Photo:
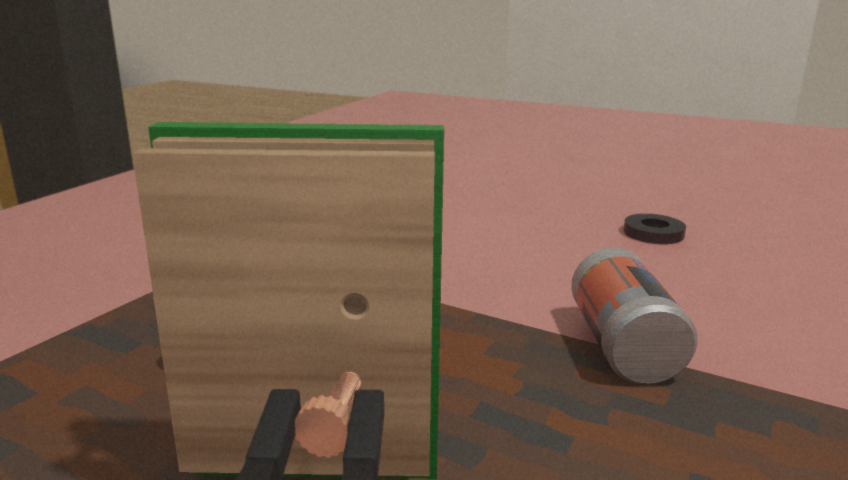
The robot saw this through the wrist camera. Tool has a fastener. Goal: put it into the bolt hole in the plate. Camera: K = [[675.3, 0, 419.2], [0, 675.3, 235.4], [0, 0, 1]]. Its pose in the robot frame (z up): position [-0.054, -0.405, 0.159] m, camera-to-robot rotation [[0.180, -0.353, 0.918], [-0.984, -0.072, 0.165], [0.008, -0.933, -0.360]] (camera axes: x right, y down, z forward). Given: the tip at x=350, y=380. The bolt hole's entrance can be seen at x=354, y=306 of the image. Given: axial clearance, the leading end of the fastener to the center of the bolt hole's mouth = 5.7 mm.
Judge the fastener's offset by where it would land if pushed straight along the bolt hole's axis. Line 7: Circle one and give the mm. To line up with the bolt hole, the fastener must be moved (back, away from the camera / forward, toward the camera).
Forward, toward the camera, 19.9 mm
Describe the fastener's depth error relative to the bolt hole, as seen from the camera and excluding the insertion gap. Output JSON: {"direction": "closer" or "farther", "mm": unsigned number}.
{"direction": "farther", "mm": 19.9}
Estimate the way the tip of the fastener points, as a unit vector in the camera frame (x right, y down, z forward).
[0.21, -0.32, 0.92]
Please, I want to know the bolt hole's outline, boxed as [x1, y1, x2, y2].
[343, 295, 366, 316]
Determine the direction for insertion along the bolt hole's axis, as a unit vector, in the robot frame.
[0.99, 0.17, 0.00]
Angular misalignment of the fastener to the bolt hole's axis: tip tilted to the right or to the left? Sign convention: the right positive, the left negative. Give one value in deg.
+11
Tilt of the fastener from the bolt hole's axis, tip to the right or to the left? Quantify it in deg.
Right, 11 degrees
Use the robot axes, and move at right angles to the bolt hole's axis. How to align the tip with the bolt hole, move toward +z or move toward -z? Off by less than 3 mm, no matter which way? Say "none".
+z
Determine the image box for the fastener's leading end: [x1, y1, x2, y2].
[341, 371, 360, 389]
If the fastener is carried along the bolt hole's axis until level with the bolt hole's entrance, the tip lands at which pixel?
x=353, y=369
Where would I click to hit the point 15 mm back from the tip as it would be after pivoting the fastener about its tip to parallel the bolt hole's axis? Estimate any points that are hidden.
x=344, y=413
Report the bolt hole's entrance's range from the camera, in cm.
18.7 cm
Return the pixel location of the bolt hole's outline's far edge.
x=352, y=316
